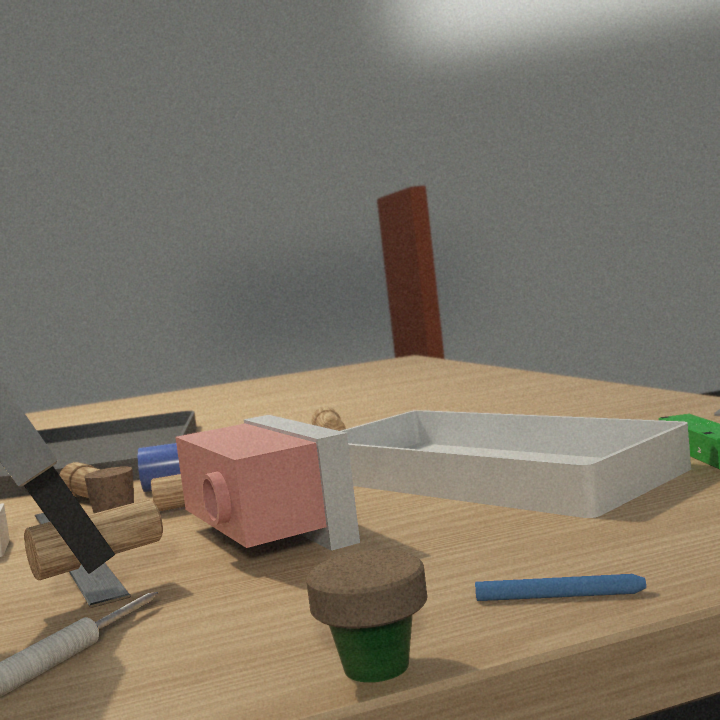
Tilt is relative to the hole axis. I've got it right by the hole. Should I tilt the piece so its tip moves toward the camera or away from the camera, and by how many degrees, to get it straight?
Tip toward the camera, 6°
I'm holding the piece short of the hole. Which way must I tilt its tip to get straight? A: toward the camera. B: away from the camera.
A
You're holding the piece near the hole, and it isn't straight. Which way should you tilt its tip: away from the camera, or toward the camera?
toward
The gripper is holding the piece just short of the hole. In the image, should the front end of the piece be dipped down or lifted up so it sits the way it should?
down
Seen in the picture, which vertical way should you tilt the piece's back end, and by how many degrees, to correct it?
Up, 3°
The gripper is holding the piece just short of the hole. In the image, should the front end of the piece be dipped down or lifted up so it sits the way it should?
down
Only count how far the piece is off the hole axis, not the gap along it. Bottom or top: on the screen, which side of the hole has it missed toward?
bottom
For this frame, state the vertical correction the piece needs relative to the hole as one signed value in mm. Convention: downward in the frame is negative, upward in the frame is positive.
+3 mm
